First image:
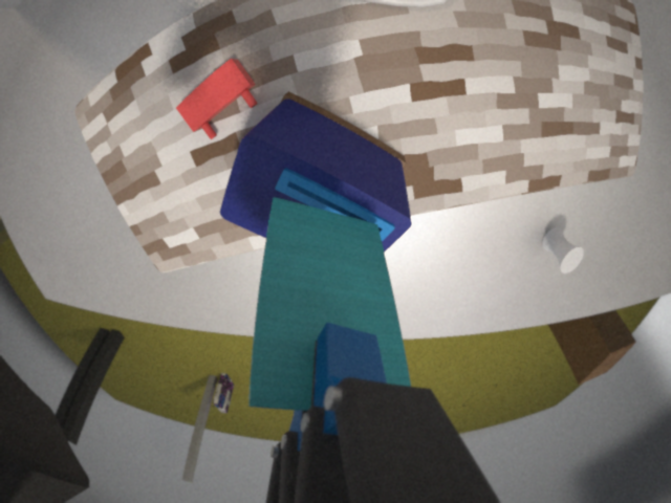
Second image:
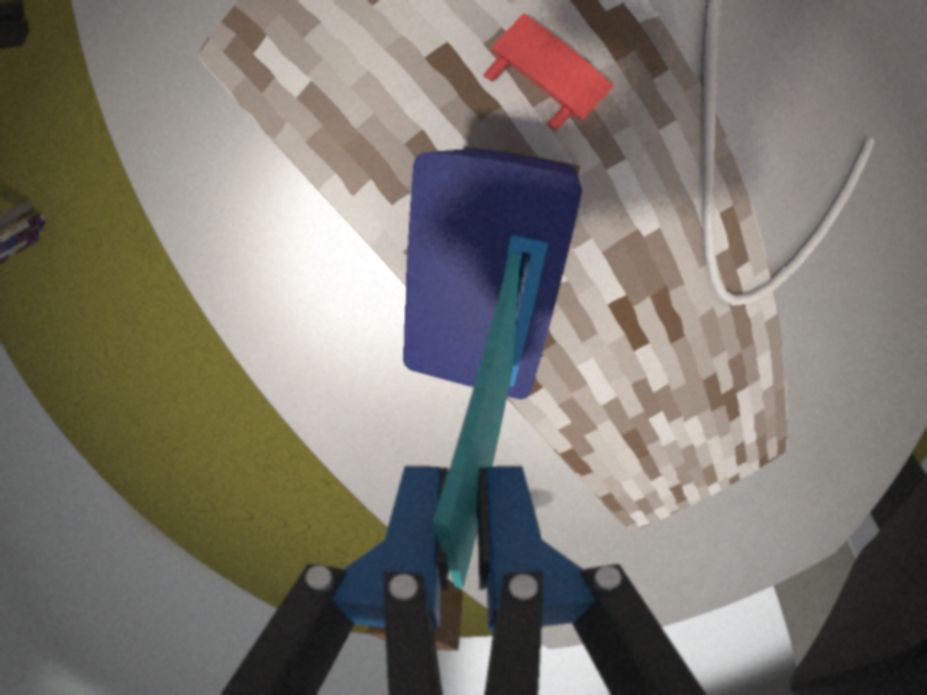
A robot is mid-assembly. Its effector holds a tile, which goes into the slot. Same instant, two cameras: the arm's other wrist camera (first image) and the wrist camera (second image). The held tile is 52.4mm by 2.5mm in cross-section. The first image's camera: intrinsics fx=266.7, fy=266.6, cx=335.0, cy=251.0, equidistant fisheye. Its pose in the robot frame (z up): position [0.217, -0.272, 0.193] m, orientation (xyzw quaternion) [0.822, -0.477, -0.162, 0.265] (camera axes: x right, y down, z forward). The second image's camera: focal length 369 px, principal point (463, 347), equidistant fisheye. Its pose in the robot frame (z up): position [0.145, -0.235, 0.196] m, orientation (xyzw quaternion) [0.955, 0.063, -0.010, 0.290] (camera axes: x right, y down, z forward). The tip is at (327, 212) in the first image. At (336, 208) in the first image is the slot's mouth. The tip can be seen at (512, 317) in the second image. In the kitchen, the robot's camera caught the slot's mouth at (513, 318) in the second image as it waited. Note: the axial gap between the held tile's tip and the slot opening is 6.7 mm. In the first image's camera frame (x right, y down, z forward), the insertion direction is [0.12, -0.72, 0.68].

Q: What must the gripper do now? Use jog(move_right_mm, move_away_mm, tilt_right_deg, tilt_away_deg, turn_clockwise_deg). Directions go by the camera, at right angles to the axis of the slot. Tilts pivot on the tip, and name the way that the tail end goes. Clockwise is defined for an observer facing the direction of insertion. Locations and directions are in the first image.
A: jog(3.7, 1.4, -10, 0, 7)

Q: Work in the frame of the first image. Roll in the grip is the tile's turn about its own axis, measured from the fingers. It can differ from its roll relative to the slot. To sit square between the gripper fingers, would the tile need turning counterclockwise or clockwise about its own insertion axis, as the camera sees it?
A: Clockwise

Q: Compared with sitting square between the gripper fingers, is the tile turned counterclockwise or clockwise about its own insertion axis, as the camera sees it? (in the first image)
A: Counterclockwise

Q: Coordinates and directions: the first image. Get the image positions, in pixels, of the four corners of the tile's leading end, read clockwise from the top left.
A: (273, 196), (377, 224), (375, 227), (272, 201)

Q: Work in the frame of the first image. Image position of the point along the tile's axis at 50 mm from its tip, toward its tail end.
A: (333, 307)

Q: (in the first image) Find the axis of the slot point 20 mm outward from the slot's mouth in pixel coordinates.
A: (331, 235)

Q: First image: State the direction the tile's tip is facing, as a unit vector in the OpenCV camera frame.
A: [-0.06, -0.75, 0.65]

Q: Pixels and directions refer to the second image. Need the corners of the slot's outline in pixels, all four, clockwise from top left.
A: (522, 251), (531, 253), (504, 375), (497, 373)

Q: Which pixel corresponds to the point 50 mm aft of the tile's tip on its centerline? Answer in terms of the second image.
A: (486, 434)

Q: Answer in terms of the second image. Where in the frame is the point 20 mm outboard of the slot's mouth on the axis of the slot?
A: (504, 346)

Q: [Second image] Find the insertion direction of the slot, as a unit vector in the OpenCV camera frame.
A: [0.26, -0.51, 0.82]

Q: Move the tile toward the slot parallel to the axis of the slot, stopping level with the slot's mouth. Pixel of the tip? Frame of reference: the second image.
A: (515, 309)

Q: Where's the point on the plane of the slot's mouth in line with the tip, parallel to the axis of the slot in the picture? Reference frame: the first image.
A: (329, 204)

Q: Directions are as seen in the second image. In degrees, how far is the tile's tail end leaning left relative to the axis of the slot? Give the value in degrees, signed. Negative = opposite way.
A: -3.9

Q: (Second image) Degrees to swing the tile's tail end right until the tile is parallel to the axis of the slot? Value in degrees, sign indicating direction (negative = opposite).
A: -3.9
